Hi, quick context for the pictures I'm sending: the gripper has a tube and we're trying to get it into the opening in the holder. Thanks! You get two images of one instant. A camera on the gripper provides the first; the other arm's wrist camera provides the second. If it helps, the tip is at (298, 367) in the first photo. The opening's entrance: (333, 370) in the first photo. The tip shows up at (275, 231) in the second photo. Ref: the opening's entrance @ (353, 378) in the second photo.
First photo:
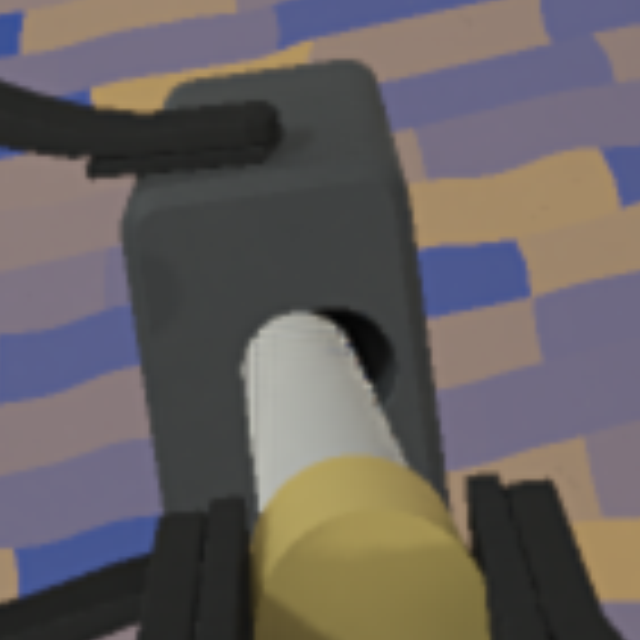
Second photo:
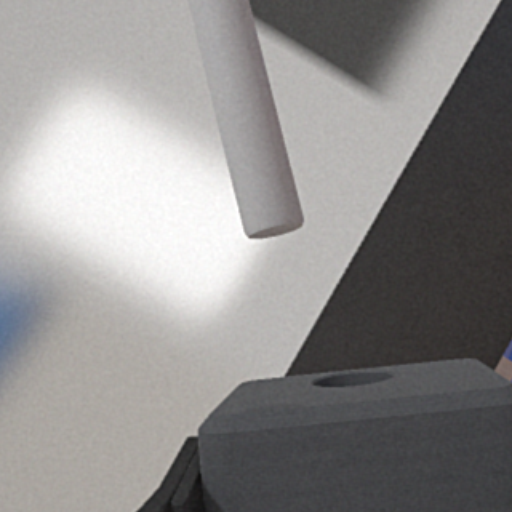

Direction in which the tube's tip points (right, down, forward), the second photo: [0.25, 0.96, -0.10]
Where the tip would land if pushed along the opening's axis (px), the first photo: (297, 281)
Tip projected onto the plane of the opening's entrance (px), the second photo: (290, 387)
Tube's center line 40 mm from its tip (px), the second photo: (225, 28)
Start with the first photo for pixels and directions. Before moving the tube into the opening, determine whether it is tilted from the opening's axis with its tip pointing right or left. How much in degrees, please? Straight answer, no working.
Left, 3 degrees
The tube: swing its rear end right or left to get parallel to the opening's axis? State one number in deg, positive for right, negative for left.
-3
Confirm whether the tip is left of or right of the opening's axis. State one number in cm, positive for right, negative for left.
-0.38
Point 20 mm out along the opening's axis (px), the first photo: (338, 438)
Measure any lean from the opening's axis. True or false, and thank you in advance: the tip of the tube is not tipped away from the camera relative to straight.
False
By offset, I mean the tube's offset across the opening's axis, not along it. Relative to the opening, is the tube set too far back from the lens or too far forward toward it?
Too far forward toward the lens, 11.1 mm.
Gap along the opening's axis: 2.83 cm
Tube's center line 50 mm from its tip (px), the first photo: (339, 508)
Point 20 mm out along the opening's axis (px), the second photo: (342, 270)
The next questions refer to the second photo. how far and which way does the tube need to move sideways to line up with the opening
11.5 mm right
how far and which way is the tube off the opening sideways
11.5 mm left
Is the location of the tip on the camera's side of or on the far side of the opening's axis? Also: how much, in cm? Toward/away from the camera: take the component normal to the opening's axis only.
Camera's side, 0.21 cm
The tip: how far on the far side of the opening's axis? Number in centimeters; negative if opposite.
-0.21
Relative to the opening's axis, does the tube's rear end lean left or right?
Left
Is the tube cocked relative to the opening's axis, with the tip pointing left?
No
